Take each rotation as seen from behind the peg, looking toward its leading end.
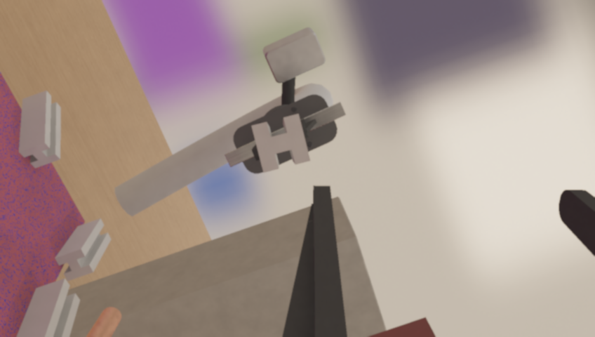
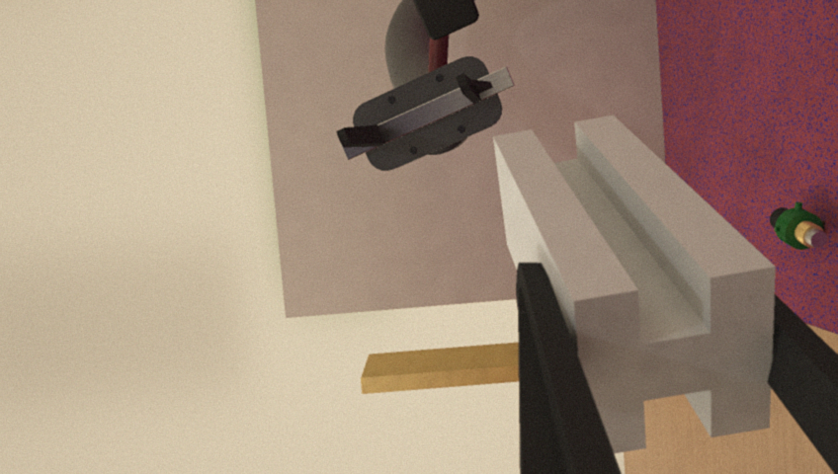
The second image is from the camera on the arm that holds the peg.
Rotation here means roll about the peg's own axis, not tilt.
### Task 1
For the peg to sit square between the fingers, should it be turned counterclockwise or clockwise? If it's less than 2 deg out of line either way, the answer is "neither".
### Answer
clockwise
